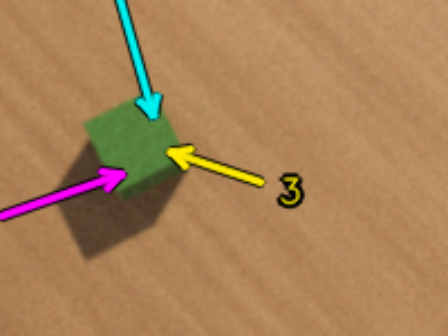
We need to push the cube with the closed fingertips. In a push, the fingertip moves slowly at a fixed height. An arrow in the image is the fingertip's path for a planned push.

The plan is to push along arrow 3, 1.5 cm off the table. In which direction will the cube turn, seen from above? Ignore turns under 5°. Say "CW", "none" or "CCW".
none

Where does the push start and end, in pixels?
From (261, 182) to (171, 152)
